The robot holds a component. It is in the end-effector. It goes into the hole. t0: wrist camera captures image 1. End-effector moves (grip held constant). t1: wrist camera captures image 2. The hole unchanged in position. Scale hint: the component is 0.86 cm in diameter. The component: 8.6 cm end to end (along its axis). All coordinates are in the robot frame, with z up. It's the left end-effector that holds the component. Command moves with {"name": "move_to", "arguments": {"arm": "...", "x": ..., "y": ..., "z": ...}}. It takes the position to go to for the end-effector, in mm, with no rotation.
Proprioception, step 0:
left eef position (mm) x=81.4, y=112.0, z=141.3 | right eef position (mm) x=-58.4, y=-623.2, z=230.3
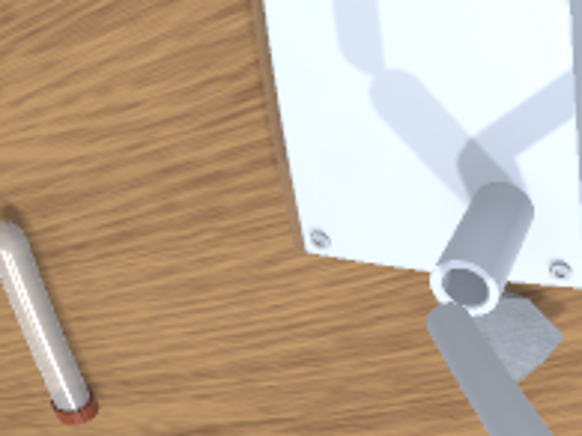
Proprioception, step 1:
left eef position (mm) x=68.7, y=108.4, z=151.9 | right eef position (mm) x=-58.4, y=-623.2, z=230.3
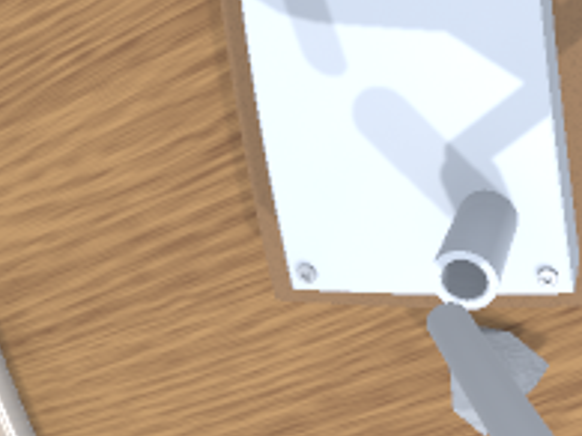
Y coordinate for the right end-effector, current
-623.2 mm
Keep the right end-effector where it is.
{"name": "move_to", "arguments": {"arm": "right", "x": -58.4, "y": -623.2, "z": 230.3}}
